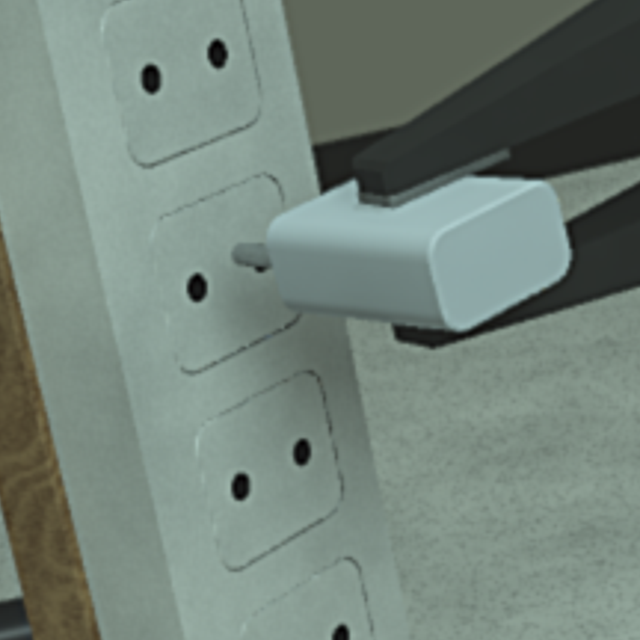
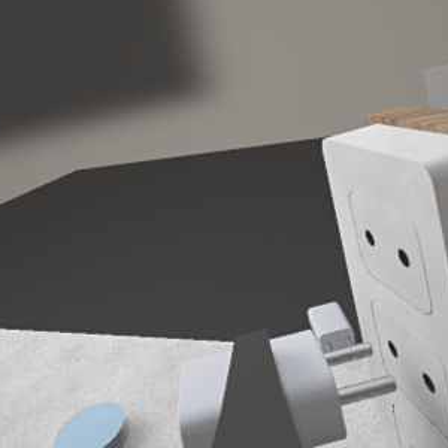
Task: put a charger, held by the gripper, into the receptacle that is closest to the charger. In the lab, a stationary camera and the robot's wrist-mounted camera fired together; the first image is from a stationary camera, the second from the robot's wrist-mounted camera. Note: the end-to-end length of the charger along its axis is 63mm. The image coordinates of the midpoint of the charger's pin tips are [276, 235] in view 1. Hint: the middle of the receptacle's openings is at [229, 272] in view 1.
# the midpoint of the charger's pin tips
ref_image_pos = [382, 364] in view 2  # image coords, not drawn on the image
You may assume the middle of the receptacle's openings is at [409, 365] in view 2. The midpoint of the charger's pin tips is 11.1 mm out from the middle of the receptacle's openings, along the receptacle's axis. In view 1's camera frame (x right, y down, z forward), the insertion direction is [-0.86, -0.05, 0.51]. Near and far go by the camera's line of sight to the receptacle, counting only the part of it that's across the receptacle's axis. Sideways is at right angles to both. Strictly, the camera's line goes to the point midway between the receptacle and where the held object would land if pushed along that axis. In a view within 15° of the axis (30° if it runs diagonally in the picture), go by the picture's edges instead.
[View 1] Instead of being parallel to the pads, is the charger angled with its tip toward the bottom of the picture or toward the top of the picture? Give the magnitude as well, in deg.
1.7° down
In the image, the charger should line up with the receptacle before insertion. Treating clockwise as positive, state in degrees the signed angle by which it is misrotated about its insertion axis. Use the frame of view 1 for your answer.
-4.3°
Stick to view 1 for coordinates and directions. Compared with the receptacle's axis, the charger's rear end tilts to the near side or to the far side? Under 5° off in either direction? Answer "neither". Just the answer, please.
Near side
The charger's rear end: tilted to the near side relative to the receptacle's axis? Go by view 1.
Yes
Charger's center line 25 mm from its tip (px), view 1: [361, 243]
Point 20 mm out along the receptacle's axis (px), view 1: [309, 274]
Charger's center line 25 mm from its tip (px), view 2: [306, 384]
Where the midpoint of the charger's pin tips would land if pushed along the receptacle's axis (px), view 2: [412, 351]
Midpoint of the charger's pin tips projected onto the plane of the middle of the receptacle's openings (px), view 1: [232, 235]
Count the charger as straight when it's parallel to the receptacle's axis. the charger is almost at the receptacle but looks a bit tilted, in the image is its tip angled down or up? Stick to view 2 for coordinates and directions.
its tip is angled down.
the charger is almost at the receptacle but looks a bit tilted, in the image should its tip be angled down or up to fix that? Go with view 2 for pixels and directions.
its tip should be angled up.
